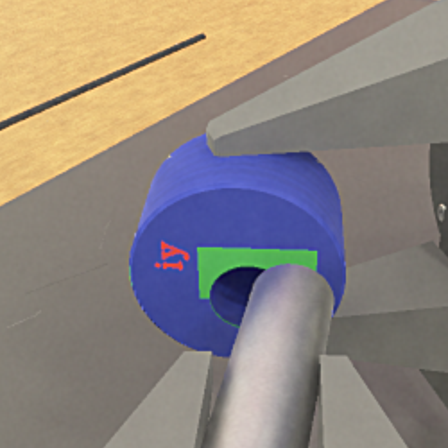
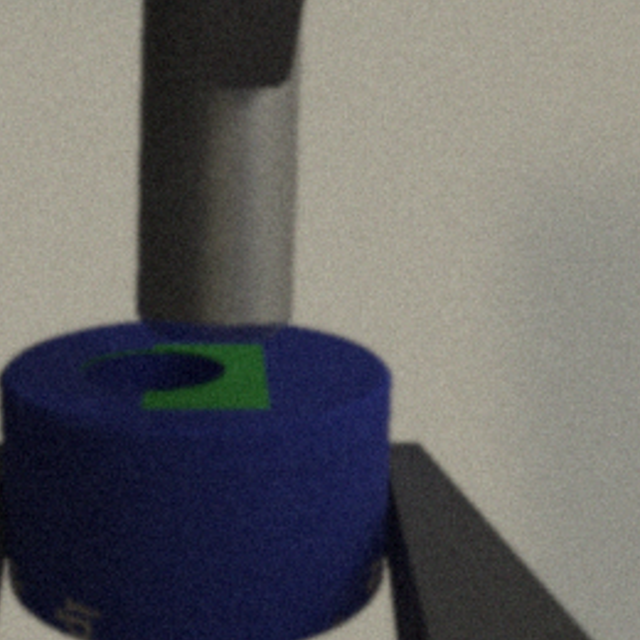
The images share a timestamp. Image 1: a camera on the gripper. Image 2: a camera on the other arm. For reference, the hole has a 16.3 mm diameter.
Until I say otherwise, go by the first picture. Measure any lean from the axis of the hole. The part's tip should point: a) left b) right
a
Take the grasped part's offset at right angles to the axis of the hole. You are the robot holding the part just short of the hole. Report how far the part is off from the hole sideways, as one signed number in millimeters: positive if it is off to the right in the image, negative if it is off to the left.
+9 mm
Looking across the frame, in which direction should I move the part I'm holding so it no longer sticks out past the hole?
To the left.
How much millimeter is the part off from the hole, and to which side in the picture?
9 mm to the right
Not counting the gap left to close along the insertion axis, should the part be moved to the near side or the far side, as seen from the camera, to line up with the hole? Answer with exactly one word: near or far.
far
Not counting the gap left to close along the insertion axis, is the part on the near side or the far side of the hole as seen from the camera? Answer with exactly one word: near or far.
near
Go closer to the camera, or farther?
Farther.
